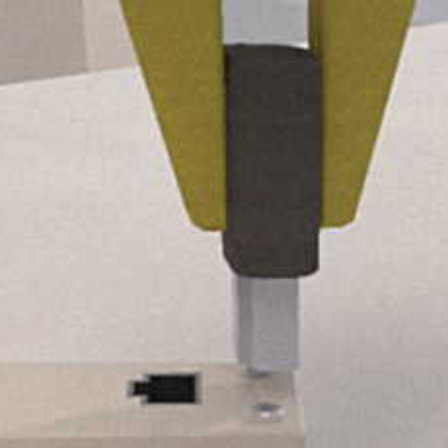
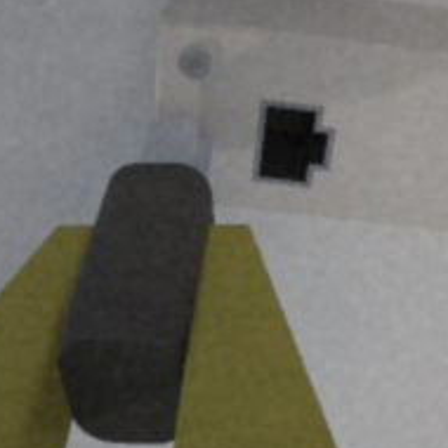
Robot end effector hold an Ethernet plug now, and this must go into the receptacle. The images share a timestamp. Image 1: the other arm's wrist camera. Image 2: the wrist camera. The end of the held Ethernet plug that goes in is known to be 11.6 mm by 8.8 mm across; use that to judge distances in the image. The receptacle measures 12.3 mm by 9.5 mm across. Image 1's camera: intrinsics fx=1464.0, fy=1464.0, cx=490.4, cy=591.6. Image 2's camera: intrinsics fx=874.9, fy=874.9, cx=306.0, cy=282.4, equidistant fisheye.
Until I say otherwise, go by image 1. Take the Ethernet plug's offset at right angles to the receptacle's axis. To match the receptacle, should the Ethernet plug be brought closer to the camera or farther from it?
Closer
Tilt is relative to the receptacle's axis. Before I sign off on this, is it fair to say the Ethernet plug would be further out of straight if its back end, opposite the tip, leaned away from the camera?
Yes
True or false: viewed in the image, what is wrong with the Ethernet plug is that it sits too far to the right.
True
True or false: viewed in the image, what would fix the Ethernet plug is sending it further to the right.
False
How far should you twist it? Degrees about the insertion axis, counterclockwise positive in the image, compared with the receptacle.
-8
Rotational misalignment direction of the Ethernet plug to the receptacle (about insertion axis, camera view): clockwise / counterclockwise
counterclockwise
